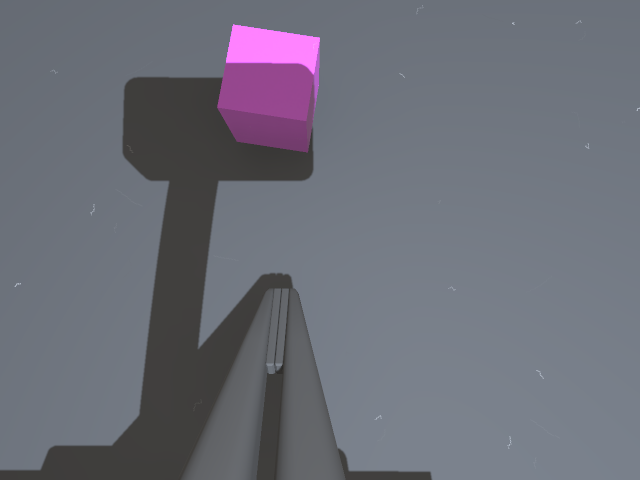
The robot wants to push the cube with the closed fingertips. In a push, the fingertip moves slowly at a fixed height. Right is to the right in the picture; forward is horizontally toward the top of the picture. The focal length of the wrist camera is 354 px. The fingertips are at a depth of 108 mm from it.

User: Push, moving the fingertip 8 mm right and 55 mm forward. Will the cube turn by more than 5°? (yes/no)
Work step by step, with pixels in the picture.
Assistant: The push goes from (282, 292) to (307, 119).
In the picture, it goes mostly up.
The center of mass is at (274, 94).
The push's line passes right of the center of mass.
Pushing up, right of the center of mass, turns it counterclockwise.
Answer: yes
